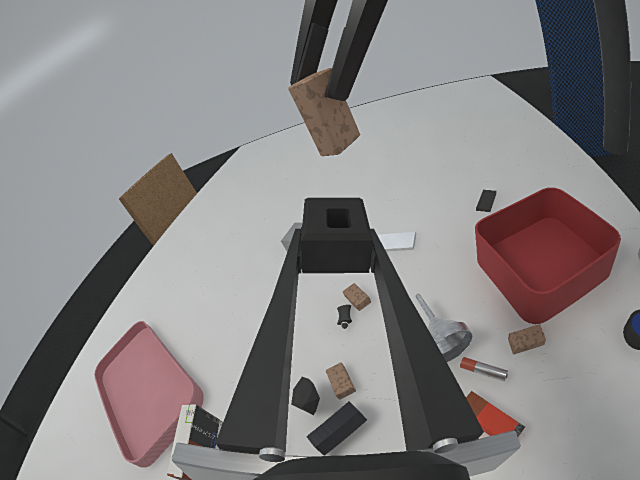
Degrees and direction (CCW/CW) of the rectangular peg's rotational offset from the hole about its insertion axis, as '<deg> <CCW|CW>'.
39 CW

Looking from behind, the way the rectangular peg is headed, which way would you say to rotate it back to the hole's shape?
Counterclockwise.

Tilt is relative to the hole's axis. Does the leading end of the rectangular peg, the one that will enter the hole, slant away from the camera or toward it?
away

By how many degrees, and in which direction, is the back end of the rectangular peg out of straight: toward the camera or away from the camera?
3°, toward the camera

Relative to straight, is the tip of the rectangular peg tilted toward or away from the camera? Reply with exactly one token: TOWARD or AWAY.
AWAY

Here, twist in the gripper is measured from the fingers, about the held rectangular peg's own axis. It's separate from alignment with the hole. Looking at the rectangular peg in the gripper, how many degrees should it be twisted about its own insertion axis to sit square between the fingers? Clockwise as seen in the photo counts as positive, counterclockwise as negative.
6°

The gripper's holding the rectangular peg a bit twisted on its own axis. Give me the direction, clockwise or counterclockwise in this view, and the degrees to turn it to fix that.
Clockwise, 6°

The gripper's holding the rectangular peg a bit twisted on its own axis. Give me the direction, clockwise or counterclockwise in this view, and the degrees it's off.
Counterclockwise, 6°

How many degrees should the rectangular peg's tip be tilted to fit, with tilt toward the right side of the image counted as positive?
-24°

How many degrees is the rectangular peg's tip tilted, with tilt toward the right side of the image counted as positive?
24°

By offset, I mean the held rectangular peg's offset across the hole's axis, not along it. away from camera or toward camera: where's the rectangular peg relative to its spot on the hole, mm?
toward camera, 4.2 mm

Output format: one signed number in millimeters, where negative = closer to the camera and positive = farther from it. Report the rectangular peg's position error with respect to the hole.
-4.2
